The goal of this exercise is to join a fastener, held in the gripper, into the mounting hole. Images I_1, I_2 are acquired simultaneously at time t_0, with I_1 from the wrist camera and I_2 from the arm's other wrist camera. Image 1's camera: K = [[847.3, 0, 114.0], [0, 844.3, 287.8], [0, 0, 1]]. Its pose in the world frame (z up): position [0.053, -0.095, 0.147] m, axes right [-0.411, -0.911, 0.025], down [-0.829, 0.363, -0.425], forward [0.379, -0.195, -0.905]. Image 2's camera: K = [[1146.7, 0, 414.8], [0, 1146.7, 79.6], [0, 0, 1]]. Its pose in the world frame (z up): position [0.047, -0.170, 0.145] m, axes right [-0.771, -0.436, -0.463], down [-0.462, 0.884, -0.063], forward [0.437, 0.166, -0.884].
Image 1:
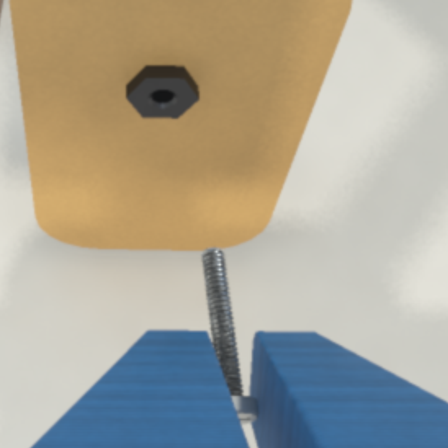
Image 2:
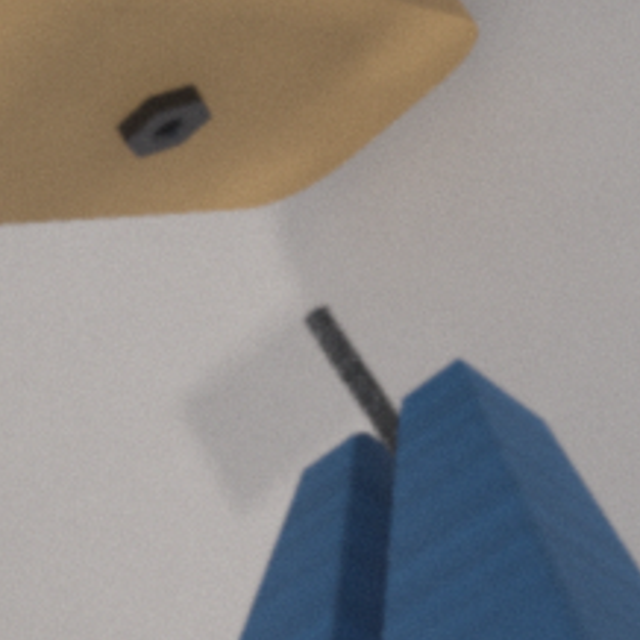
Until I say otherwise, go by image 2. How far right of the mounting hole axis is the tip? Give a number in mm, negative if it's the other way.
+3.5
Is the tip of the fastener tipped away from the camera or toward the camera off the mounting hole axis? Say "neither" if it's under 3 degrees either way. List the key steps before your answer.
If it were straight, the fastener would be seen about 78° from end-on
It's seen about 76° from end-on
Its back end leans 78 - 76 = 2° toward the camera, so its tip points away from the camera
So: neither
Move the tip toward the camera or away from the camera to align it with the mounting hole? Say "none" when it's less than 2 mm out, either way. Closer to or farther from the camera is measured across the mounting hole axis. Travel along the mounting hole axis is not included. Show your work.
Image 2: tip at [314, 311], mounting hole at [170, 130]
Image 1: tip at [212, 252], mounting hole at [162, 98]
Let g be the gap along the axis, d the offset away from image 2's camera, and s the offset to the right in image 2
s ≈ 3.5 mm
In image 2 it looks 21.3 mm out along the axis: 0.92 g + 0.39 d - 0.01 s = 21.3
In image 1 it looks 5.8 mm across the axis (right is positive): -0.61 d + 0.8 s = 5.8
Solving: g = 25.3 mm, d = -4.9 mm
So: away
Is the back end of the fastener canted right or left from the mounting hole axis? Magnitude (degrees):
right, 4 degrees
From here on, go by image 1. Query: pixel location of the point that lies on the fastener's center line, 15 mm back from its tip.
[227, 365]
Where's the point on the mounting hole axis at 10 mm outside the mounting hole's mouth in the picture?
[163, 158]
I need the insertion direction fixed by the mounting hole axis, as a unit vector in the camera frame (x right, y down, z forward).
[0.01, -0.90, 0.43]
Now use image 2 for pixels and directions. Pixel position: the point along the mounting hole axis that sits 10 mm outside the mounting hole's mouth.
[214, 209]
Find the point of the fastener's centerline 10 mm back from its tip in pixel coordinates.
[373, 401]
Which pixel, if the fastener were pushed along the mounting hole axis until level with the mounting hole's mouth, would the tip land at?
[191, 96]
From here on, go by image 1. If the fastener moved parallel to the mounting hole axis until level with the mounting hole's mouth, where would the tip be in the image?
[205, 89]
